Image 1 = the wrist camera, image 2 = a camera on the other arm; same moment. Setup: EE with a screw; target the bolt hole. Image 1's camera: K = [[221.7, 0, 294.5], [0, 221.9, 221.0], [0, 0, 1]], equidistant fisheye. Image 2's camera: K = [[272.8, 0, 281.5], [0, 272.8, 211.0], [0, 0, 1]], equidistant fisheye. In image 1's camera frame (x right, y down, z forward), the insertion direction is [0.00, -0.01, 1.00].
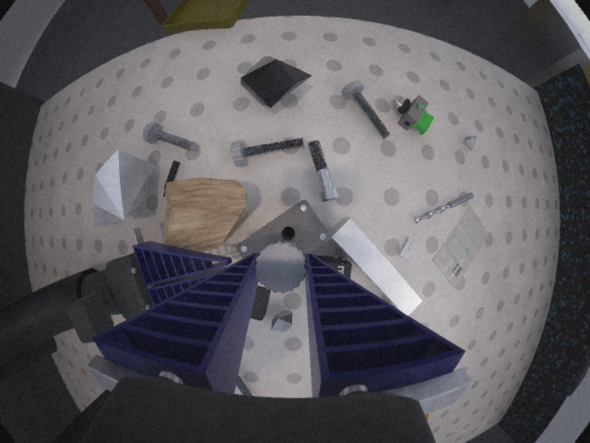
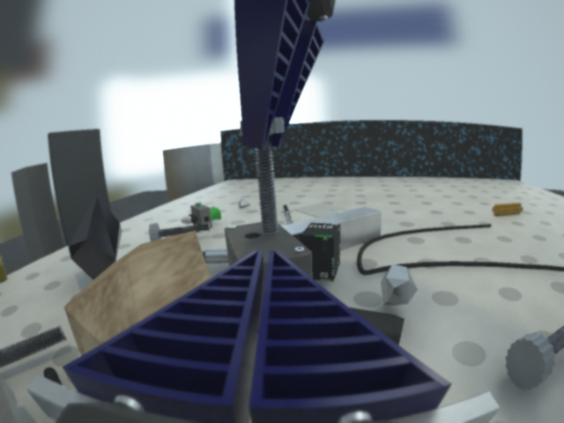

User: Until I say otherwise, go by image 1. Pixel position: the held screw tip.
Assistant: (290, 248)
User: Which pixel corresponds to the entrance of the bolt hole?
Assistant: (288, 233)
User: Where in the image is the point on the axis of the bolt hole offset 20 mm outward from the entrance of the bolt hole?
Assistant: (287, 235)
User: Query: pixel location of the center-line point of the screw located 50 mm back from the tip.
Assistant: (283, 262)
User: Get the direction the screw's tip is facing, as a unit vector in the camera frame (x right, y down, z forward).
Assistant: [0.05, -0.03, 1.00]
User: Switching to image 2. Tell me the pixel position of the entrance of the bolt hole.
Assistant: (252, 235)
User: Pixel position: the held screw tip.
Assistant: (270, 231)
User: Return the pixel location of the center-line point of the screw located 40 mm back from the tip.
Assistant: (264, 164)
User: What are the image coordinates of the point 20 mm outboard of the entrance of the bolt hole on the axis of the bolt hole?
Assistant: (249, 203)
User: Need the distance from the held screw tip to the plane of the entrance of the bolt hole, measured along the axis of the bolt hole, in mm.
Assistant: 2.5 mm
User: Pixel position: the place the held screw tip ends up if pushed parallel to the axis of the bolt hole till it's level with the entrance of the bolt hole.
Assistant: (270, 235)
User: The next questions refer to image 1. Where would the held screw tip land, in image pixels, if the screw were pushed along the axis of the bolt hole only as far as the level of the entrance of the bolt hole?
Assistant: (290, 247)
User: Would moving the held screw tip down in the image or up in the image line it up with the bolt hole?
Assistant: Up
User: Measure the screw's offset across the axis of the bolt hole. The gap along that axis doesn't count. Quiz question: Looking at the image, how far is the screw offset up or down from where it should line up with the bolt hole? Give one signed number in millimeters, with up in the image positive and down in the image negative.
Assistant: -10.7 mm
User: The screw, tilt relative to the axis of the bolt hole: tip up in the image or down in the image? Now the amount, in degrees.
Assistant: Up, 0.9°
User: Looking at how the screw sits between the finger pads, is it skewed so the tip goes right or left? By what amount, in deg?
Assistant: Right, 3.1°
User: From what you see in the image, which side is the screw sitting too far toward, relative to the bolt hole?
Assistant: The right
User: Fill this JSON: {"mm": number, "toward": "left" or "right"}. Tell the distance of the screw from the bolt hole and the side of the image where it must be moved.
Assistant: {"mm": 1.8, "toward": "left"}
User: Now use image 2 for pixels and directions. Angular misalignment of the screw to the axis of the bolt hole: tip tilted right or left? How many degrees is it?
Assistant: Right, 0.3°
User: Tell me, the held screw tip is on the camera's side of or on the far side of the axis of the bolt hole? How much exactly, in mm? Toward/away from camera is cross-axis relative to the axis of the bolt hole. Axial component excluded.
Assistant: Camera's side, 2.3 mm
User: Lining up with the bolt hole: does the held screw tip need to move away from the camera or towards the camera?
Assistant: Away
